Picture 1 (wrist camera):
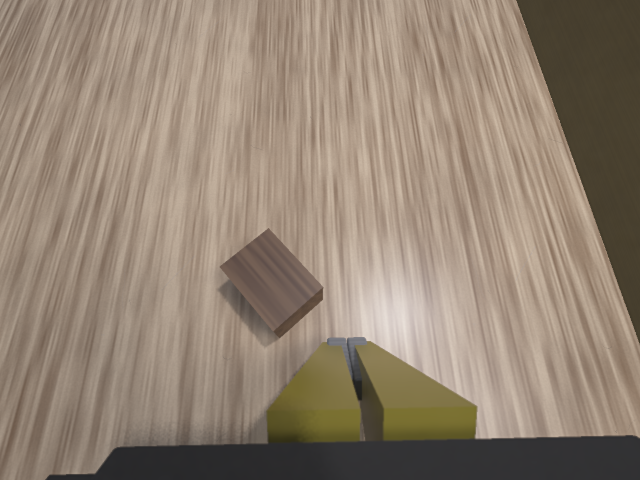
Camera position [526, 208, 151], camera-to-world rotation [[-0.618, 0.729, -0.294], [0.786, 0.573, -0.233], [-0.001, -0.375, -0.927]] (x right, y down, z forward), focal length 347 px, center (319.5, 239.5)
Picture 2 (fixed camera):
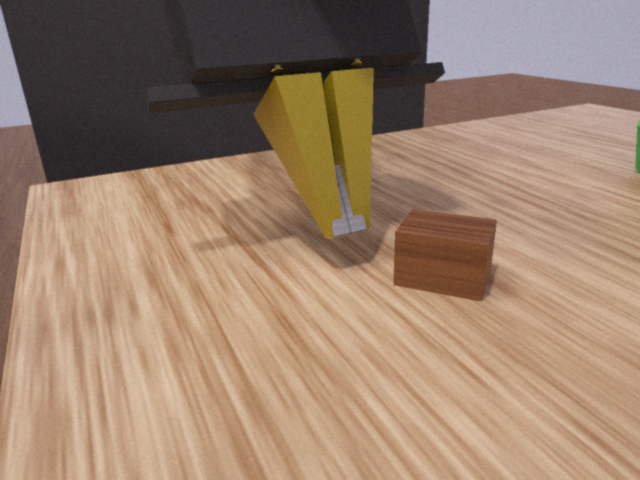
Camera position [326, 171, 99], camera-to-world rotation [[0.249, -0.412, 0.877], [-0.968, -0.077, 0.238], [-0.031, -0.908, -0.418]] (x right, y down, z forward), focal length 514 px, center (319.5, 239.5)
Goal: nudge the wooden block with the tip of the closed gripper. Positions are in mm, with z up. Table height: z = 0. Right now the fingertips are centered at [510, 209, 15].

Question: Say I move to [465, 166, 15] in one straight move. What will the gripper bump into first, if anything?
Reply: The wooden block

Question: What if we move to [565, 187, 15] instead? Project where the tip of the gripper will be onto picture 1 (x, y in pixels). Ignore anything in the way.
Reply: [201, 436]

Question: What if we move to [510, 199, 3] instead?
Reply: [325, 333]
